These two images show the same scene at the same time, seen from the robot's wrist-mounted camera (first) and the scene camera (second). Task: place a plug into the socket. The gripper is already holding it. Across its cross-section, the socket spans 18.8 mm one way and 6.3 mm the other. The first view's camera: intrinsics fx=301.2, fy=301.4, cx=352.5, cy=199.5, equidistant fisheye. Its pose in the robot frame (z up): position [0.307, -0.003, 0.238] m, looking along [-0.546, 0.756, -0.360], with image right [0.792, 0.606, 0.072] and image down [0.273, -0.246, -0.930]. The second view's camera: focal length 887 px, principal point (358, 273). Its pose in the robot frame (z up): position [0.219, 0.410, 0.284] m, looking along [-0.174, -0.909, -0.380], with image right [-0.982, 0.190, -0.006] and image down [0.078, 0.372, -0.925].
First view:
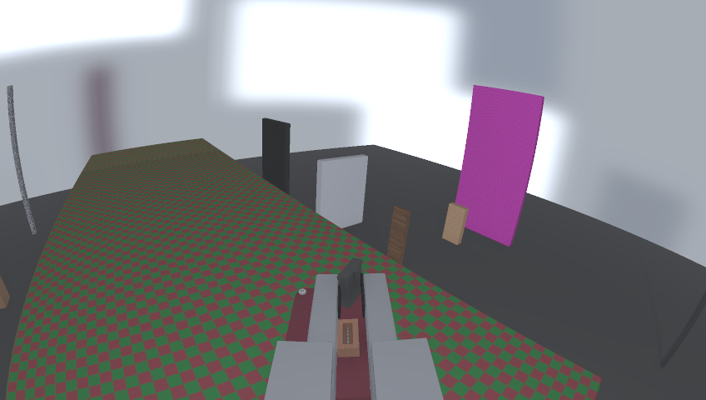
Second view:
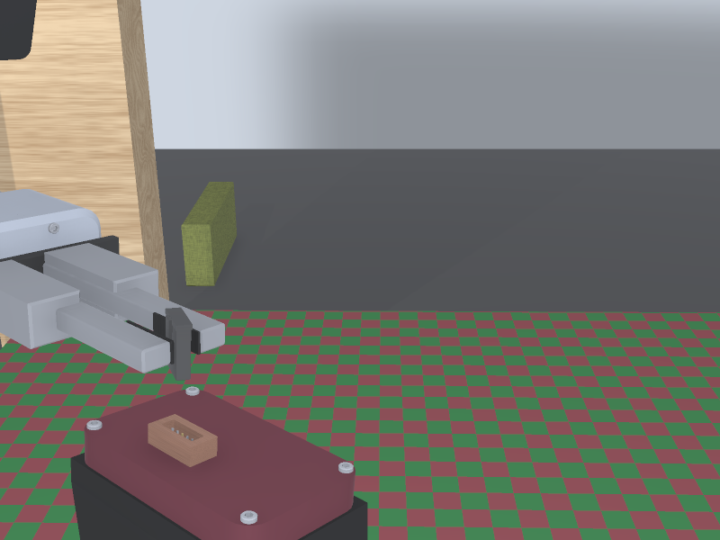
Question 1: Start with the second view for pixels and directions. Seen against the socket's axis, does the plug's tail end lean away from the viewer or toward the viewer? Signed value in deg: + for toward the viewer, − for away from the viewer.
-1
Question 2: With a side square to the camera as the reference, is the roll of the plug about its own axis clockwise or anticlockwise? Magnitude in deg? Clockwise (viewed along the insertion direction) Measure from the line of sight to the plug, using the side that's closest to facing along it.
12° anticlockwise
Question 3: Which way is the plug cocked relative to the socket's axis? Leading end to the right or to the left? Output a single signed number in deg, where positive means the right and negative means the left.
+1
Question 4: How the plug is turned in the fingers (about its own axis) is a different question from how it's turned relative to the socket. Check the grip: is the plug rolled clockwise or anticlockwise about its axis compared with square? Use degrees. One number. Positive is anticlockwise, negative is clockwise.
-27
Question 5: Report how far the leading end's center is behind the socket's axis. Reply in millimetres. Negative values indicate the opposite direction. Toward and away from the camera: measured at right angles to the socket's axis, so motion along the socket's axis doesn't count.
-5
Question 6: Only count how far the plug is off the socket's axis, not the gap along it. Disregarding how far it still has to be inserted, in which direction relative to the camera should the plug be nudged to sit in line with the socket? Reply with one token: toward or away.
away
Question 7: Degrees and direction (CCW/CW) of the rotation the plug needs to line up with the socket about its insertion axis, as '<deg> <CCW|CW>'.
27 CCW
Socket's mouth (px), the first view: (347, 333)
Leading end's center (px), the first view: (352, 298)
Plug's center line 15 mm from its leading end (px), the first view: (351, 277)
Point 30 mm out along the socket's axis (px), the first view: (344, 297)
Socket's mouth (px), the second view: (182, 430)
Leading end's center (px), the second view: (178, 371)
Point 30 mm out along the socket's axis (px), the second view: (183, 358)
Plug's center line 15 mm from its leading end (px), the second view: (178, 333)
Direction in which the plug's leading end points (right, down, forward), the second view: [-0.06, 0.96, 0.28]
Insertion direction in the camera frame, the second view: [-0.08, 0.95, 0.29]
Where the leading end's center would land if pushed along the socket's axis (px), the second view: (177, 435)
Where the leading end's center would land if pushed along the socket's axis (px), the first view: (354, 330)
